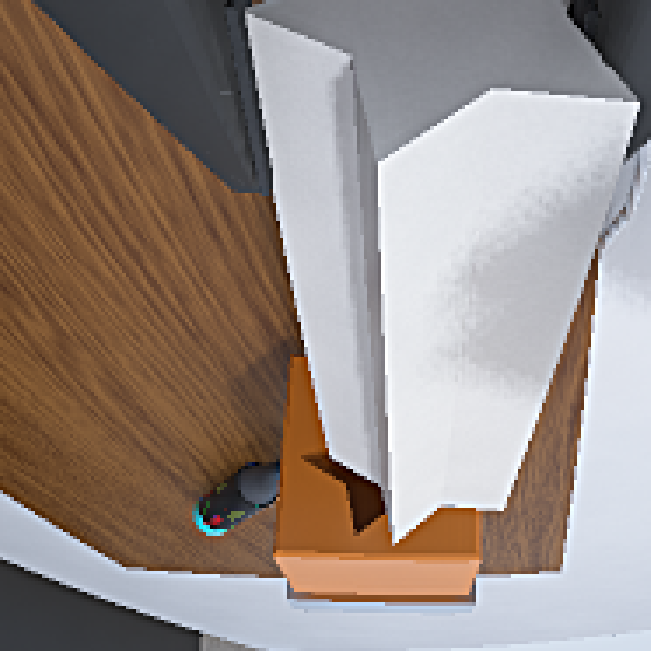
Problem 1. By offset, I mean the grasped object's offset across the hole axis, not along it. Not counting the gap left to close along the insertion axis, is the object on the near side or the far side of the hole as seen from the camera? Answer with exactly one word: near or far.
near
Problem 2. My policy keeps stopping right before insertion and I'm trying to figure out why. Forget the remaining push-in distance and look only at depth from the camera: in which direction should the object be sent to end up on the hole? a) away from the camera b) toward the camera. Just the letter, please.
a
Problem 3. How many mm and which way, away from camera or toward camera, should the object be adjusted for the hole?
8 mm away from the camera.
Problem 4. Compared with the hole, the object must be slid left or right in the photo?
Left
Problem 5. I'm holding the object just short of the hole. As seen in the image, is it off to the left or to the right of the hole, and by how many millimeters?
To the right, 9 mm
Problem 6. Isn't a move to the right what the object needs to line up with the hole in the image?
No
